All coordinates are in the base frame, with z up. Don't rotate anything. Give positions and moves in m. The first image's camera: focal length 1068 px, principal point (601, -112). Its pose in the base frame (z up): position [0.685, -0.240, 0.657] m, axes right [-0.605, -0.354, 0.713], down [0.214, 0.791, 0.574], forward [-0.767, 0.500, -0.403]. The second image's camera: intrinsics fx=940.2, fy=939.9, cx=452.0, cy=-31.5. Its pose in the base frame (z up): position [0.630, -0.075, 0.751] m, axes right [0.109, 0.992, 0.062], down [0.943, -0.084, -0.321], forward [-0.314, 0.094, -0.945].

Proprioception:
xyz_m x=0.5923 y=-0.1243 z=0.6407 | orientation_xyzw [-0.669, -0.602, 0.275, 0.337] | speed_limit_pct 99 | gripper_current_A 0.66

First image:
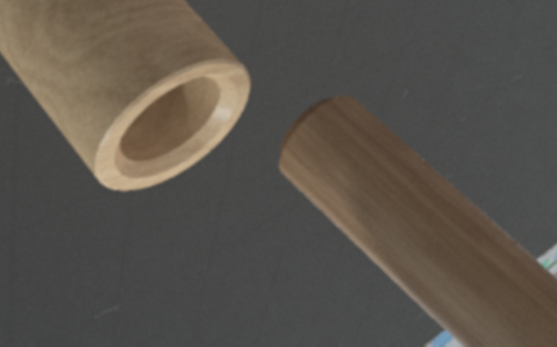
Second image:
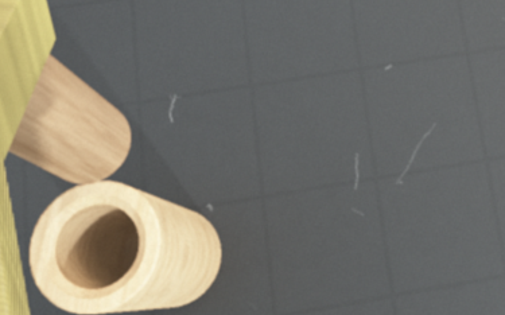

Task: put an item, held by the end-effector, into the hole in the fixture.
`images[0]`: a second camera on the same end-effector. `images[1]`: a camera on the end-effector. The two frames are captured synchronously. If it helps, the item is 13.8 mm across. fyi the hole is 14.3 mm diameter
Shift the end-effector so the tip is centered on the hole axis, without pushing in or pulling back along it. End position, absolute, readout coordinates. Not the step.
x=0.6084 y=-0.1260 z=0.6407
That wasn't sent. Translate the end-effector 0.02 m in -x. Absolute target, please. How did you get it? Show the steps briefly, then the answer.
Now at x=0.5923 y=-0.1243 z=0.6407
Move by x=-0.0200 y=0.0000 z=0.0000
x: 0.5923 - 0.0200 = 0.5723
y: -0.1243 + 0.0000 = -0.1243
z: 0.6407 + 0.0000 = 0.6407
So: x=0.5723 y=-0.1243 z=0.6407
